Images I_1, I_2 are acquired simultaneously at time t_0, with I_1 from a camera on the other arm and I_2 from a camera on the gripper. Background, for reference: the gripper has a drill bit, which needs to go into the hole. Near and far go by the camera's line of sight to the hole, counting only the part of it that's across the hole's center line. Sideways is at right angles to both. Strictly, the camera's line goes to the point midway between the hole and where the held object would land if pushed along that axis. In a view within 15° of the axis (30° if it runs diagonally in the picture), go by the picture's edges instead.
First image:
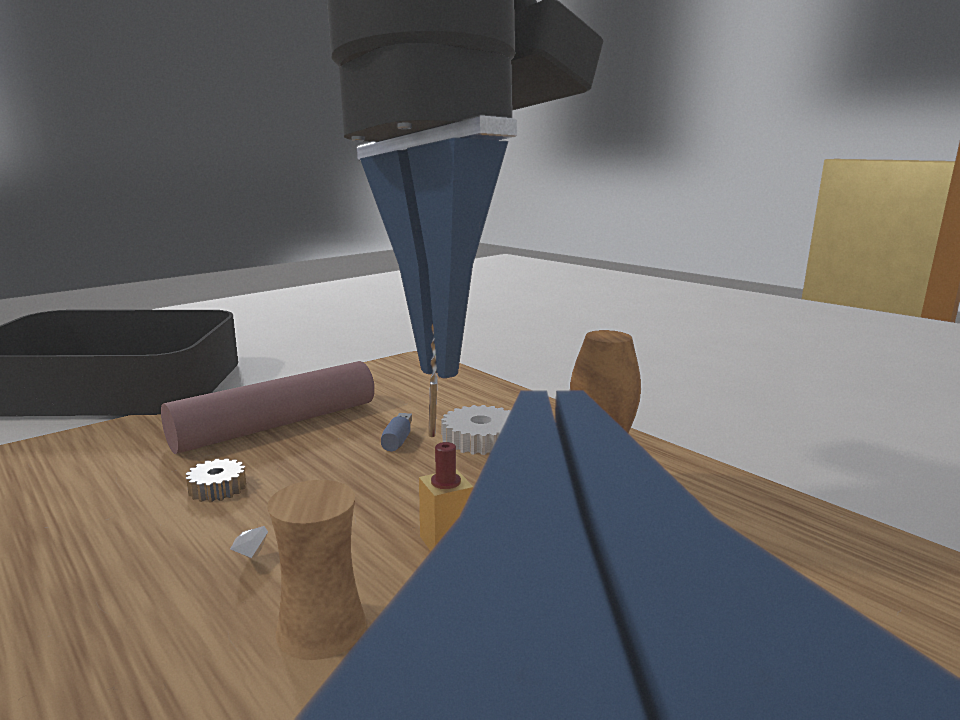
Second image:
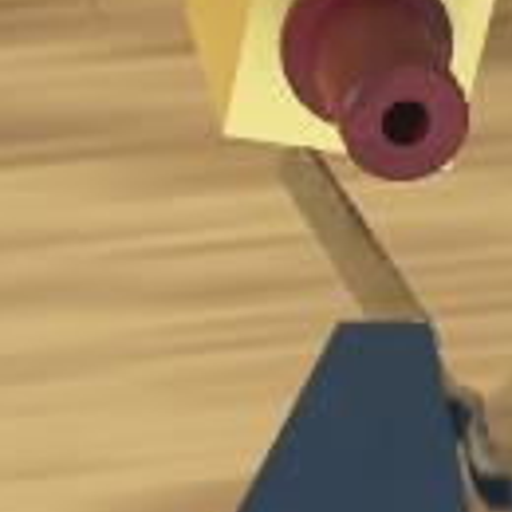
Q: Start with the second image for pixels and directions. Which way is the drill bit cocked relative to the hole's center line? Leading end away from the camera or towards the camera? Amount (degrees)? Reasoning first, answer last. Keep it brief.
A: If it were straight, the drill bit would be seen about 24° from end-on
It's seen about 28° from end-on
Its tail end leans 28 - 24 = 4° away from the camera, so its leading end points towards the camera
So: 4° towards
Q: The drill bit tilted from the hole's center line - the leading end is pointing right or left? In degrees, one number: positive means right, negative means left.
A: -6
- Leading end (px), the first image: [432, 435]
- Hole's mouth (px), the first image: [445, 446]
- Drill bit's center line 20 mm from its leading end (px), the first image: [433, 394]
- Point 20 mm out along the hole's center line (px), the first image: [445, 401]
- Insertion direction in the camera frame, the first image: [-0.01, 0.95, 0.31]
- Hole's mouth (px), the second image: [405, 123]
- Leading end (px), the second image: [298, 164]
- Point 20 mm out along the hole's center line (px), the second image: [467, 242]
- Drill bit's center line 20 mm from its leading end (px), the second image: [386, 299]
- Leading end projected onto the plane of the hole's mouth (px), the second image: [293, 151]
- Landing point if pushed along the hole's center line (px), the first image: [432, 440]
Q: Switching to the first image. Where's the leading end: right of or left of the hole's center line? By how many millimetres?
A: 5.8 mm left
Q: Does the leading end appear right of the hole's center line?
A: No
